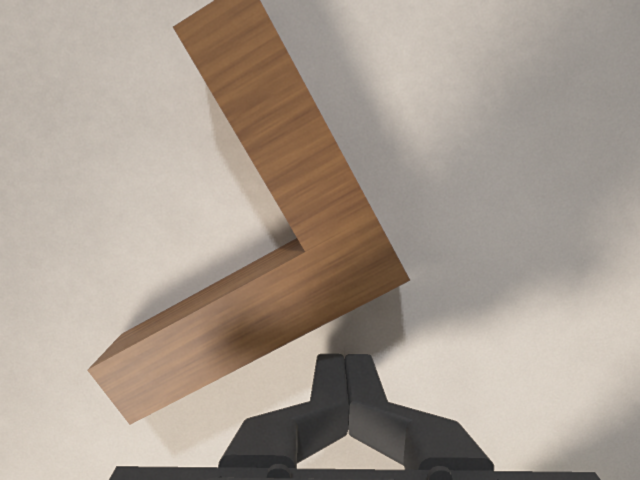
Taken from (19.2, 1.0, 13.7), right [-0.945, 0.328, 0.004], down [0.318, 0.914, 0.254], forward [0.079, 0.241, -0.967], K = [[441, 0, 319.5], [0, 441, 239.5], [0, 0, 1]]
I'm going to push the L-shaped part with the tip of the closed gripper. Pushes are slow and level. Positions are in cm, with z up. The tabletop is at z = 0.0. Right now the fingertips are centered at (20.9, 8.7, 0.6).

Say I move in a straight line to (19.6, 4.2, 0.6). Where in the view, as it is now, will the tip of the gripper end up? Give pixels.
(338, 234)

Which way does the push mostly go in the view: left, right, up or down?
up

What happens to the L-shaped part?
It slides, and turns counterclockwise by about 15° (seen from above).
